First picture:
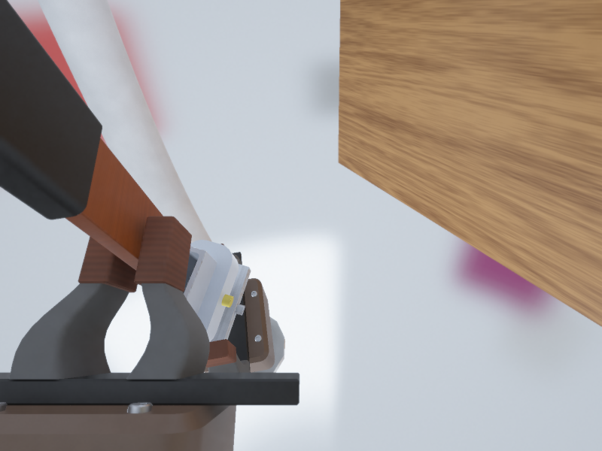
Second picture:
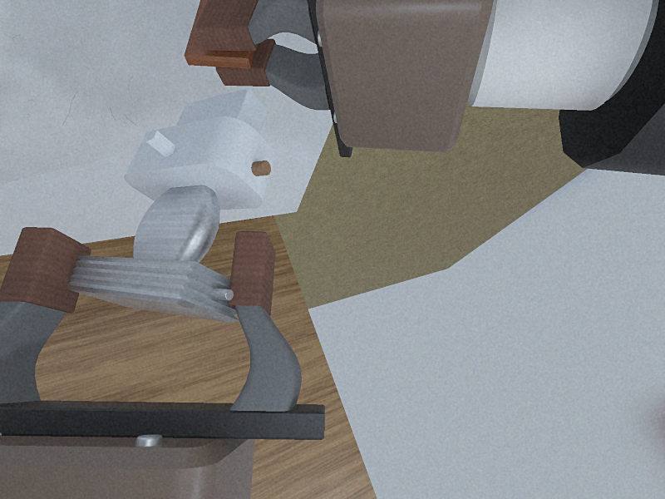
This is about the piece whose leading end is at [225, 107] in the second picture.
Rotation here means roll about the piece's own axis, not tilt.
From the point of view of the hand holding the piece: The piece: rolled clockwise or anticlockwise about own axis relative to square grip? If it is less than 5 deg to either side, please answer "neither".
anticlockwise
